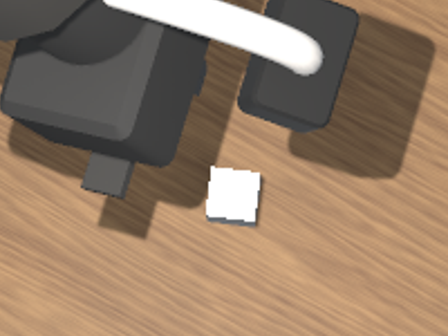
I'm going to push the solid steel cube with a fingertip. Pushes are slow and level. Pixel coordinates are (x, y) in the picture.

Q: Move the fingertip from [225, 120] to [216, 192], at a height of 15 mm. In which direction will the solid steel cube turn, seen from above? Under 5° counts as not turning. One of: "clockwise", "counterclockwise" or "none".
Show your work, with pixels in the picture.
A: In the picture, it goes mostly down.
The center of mass is at [233, 197].
The push's line passes left of the center of mass.
Pushing down, left of the center of mass, turns it counterclockwise.
Answer: counterclockwise
